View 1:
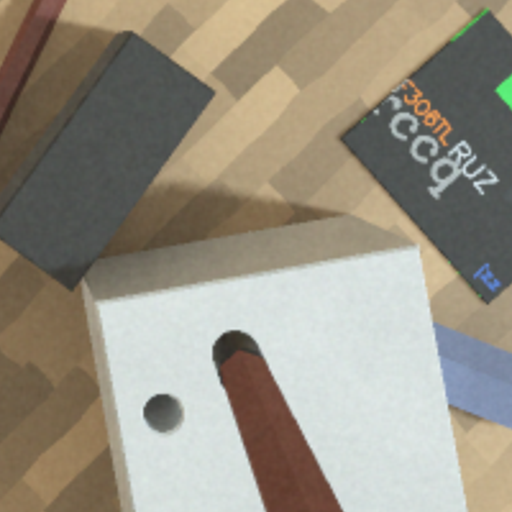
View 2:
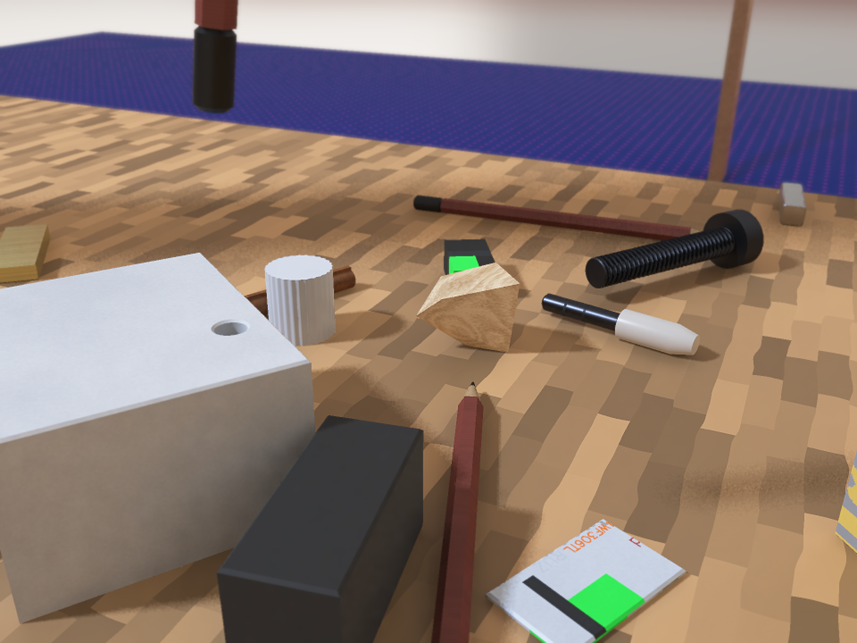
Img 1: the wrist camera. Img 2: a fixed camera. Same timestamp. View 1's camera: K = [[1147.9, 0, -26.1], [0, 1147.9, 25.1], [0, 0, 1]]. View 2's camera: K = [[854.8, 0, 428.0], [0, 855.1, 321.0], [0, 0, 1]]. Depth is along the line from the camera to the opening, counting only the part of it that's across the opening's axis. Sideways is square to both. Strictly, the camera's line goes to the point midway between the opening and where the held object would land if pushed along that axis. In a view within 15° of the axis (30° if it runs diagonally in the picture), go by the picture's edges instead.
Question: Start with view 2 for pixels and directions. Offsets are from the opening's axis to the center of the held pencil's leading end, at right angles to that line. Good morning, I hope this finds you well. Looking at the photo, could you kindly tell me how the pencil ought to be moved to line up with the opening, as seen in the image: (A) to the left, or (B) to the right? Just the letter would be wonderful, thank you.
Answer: A

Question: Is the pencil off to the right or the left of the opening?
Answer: It's off to the right.

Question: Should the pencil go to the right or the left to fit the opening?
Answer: It should go to the left.

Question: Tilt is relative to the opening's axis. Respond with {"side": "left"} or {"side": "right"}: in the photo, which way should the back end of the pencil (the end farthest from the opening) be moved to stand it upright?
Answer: {"side": "left"}

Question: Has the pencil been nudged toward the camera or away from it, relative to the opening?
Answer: Toward it

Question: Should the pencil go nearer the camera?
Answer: No
